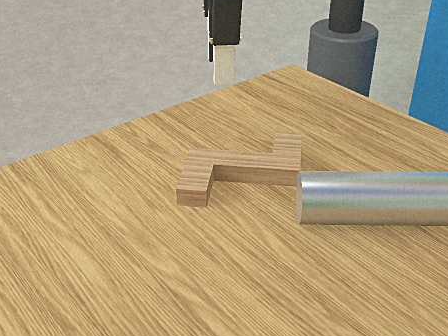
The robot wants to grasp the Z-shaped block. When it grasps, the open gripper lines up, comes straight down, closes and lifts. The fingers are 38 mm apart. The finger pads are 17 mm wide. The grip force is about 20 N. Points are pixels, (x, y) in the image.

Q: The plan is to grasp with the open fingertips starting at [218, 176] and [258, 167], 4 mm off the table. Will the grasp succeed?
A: No
